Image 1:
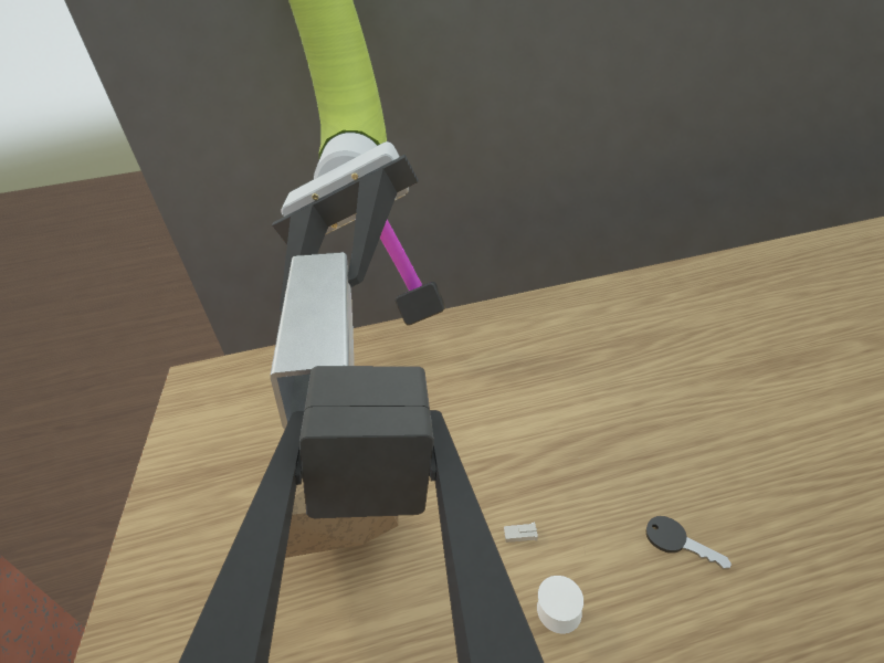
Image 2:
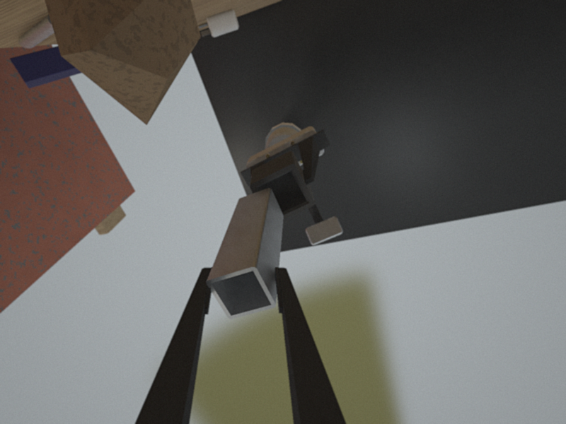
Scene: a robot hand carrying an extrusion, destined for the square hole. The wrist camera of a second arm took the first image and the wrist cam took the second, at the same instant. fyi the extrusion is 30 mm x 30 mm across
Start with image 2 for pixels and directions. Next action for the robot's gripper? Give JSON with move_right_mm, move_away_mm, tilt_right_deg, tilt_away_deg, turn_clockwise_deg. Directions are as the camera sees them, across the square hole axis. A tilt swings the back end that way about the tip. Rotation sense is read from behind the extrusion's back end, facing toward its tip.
{"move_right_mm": 18.3, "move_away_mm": -10.1, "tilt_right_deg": 4, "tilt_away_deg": 1, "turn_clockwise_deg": -5}

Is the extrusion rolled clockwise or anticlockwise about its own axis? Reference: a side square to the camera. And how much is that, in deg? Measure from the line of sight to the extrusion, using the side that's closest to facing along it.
Anticlockwise, 35°

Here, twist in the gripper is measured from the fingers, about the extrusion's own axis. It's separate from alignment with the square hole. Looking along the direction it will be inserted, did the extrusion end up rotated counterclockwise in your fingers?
Yes

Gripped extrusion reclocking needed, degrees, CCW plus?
-26°

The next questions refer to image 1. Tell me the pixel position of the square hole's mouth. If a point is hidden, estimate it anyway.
(368, 407)

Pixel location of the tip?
(315, 398)

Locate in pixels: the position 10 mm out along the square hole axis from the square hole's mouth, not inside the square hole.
(368, 390)

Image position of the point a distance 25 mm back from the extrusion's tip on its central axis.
(317, 361)

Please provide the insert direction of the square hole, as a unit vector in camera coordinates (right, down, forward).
[0.10, 0.58, -0.81]

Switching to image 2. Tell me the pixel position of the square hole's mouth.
(282, 195)

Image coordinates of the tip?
(261, 208)

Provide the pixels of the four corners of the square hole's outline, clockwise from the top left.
(257, 188), (291, 171), (307, 201), (275, 216)

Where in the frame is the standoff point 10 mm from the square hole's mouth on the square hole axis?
(283, 200)

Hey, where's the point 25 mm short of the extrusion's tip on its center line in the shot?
(257, 222)

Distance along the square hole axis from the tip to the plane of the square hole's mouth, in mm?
4.8 mm

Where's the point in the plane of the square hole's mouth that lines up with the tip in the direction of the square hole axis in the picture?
(261, 205)

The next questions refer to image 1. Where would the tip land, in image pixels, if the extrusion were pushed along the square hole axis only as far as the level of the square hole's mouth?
(314, 407)
